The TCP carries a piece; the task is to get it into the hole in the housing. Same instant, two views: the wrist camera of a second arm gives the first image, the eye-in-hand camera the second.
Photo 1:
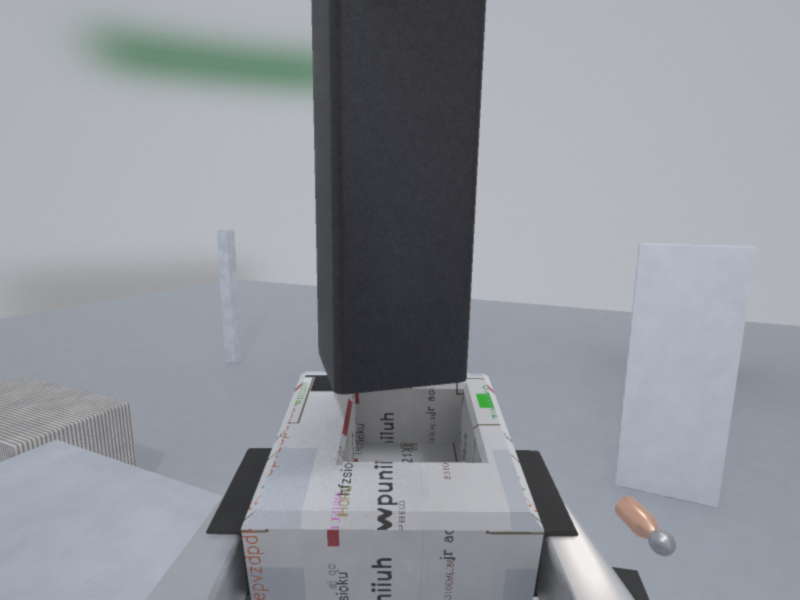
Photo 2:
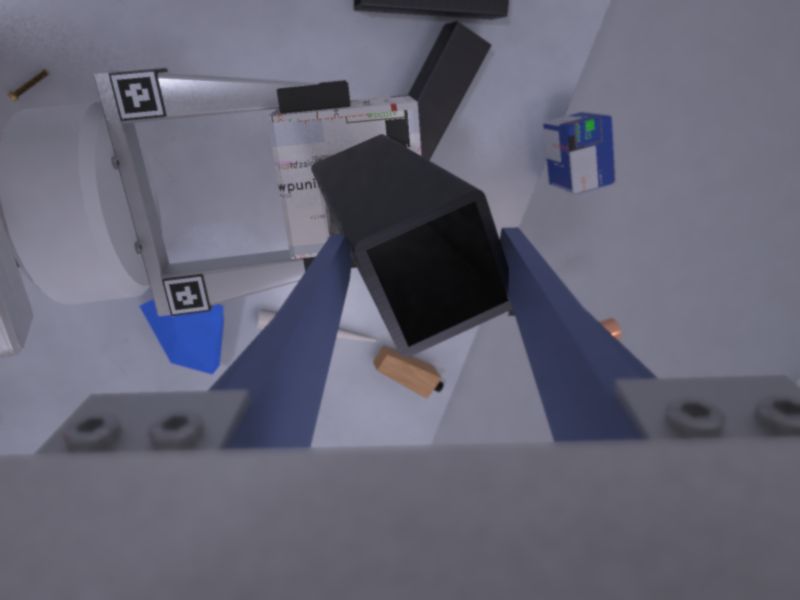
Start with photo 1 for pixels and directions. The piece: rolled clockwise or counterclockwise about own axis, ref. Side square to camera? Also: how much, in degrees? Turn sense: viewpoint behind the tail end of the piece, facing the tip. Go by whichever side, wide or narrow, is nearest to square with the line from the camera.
Counterclockwise, 15.4°
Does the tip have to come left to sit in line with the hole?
No
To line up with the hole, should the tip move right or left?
Right
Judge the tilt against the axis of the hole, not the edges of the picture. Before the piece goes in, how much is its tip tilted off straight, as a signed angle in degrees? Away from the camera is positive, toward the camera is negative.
-8.6°
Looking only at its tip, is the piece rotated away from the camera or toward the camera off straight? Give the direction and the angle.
Toward the camera, 8.6°
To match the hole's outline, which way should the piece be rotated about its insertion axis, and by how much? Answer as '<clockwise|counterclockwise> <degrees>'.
clockwise 16.3
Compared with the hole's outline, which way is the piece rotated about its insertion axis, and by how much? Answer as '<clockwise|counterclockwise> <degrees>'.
counterclockwise 16.3
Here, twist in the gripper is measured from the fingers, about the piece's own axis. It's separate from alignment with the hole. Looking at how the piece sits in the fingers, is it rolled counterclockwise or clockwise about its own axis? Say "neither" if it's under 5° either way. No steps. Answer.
Counterclockwise
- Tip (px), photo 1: (387, 364)
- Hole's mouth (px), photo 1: (410, 417)
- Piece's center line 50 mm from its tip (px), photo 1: (389, 148)
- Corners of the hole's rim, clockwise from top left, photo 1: (354, 384), (463, 385), (482, 459), (342, 457)
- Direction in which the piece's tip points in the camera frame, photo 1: [-0.02, 0.98, 0.21]
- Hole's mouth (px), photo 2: (362, 194)
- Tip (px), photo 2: (363, 186)
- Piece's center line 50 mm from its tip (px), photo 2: (391, 219)
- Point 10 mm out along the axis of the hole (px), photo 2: (363, 200)
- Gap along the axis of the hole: 14.6 mm
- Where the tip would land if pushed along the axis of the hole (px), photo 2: (362, 179)
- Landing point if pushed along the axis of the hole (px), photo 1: (386, 415)
